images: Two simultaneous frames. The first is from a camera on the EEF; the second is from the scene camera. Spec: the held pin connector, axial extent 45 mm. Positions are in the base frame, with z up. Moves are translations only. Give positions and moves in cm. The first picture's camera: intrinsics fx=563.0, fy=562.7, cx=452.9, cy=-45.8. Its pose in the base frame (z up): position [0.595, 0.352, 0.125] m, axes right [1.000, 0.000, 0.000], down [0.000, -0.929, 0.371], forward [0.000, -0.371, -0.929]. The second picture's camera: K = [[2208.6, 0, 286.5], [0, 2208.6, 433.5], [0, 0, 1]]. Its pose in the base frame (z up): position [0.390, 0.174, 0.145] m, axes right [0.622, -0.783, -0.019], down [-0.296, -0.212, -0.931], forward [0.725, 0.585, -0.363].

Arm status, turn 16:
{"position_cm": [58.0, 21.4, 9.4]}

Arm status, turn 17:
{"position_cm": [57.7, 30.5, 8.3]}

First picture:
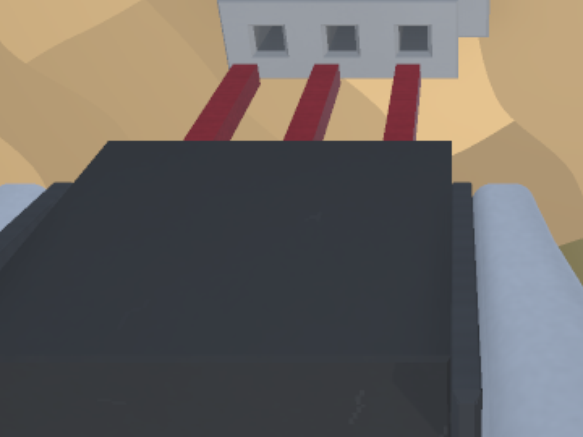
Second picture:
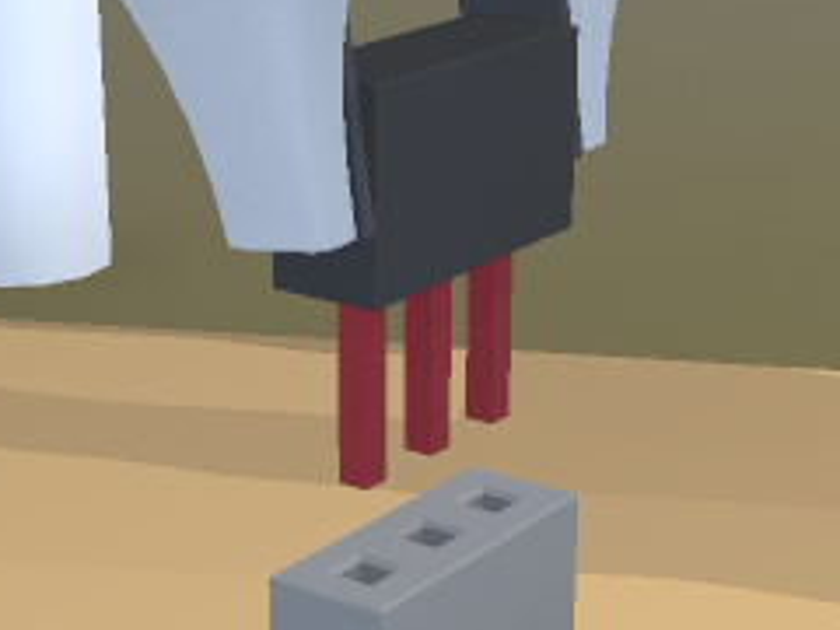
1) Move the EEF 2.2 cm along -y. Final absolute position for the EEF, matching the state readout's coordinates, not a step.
[57.7, 28.3, 8.3]
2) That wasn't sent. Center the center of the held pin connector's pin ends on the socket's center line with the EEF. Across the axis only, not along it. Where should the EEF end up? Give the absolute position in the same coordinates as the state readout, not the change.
[57.7, 30.5, 8.3]
